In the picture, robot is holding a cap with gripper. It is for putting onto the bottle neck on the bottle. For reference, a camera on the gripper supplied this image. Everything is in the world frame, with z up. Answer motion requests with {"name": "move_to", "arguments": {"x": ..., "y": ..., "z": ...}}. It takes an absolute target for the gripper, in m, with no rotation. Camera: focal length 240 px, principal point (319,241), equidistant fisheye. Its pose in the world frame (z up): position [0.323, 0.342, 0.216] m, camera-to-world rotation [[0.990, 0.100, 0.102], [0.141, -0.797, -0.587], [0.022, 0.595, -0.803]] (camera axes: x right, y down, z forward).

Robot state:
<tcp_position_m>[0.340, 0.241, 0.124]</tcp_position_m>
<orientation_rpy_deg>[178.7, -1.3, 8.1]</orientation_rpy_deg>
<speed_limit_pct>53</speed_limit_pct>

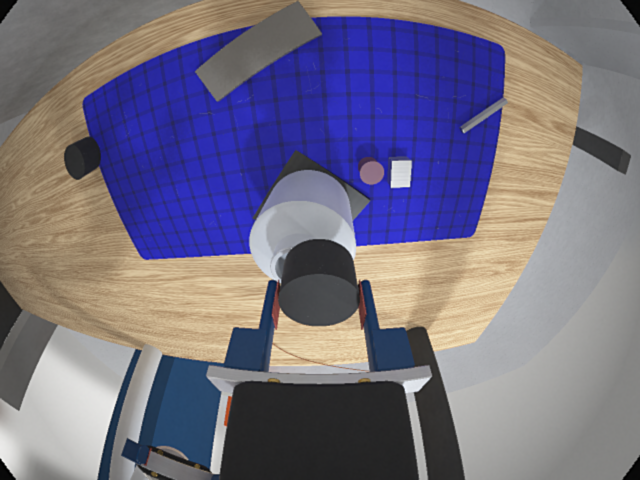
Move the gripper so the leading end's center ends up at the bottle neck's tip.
{"name": "move_to", "arguments": {"x": 0.328, "y": 0.229, "z": 0.116}}
